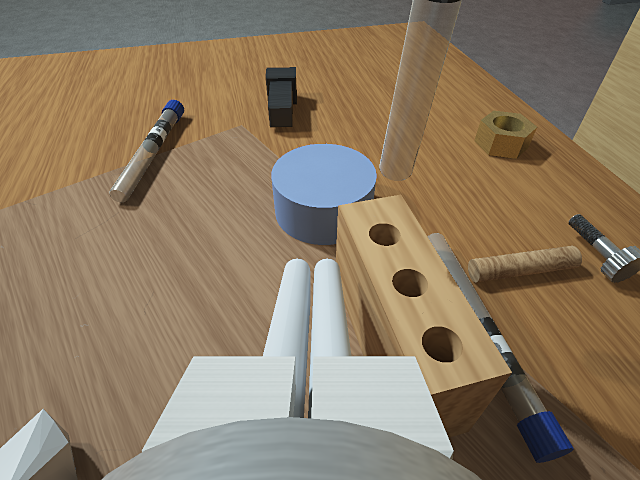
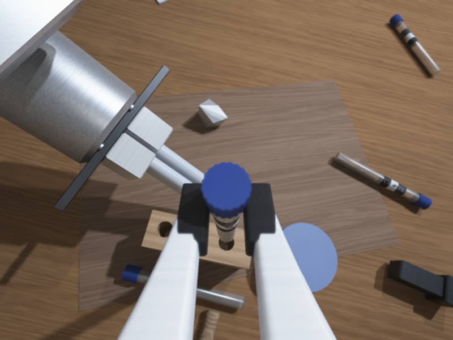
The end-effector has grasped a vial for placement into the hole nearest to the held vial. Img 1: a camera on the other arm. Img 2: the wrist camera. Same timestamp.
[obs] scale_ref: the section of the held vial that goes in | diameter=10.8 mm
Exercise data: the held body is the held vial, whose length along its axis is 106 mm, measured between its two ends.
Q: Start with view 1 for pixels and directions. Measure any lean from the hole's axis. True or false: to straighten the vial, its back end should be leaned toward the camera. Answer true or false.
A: false
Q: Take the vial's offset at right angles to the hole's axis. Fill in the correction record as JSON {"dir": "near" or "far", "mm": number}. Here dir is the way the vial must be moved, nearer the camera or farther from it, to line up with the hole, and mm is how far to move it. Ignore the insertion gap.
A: {"dir": "far", "mm": 4.0}
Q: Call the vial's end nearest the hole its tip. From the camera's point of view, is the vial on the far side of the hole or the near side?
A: The near side
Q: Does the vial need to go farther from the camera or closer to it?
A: Farther from the camera, by 4.0 mm.
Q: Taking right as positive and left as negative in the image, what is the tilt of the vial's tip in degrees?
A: -3°
